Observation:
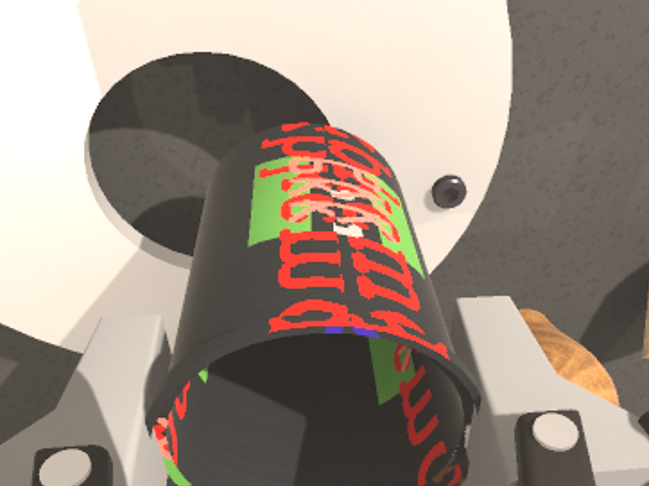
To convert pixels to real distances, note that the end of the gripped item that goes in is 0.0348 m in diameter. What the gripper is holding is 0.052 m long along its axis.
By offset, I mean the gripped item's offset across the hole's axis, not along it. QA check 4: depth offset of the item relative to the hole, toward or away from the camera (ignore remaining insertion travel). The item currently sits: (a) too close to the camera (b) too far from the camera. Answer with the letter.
b

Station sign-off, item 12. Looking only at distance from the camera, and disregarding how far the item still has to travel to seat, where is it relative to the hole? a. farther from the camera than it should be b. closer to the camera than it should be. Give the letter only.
a

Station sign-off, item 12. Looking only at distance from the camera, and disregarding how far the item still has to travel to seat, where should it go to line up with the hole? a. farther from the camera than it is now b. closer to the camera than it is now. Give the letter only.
b

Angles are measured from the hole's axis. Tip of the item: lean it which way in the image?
Left

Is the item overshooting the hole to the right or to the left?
right
